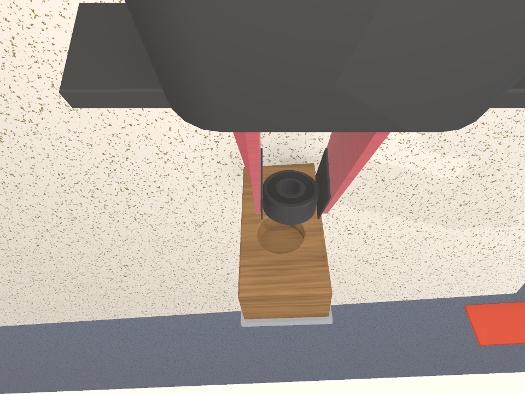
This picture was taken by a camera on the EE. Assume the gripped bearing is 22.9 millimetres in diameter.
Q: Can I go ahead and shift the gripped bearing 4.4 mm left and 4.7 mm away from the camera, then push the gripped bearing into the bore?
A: No. Tilt the gripped bearing's back end 4° left and 5° towards the camera, pivoting on its leading end. Then make that move, and guide it straight in.
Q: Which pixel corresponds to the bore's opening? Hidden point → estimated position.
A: (280, 232)
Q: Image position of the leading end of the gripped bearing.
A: (289, 204)
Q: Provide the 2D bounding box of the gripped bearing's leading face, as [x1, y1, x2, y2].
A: [262, 187, 316, 224]
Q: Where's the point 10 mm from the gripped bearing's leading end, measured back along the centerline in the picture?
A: (290, 187)
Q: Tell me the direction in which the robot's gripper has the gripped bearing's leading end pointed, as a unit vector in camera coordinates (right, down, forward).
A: [0.00, 0.72, 0.69]
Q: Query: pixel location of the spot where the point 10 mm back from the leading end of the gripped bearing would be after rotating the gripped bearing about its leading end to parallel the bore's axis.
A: (288, 189)
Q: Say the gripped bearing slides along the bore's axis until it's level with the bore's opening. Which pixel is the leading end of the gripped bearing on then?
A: (290, 239)
